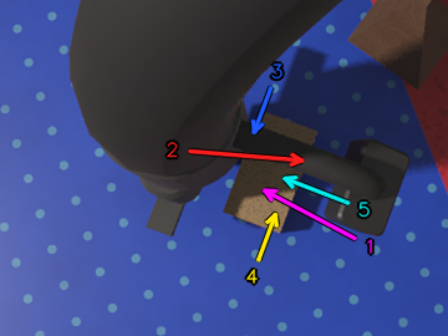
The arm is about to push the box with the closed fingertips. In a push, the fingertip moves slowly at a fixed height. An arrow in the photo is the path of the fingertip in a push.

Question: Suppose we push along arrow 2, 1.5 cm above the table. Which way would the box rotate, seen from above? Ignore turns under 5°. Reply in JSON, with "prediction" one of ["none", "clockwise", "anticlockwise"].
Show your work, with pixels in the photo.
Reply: The push goes from (189, 151) to (301, 160).
In the photo, it goes mostly right.
The center of mass is at (270, 172).
The push's line passes above the center of mass.
Pushing right, above the center of mass, turns it clockwise.
Answer: {"prediction": "clockwise"}
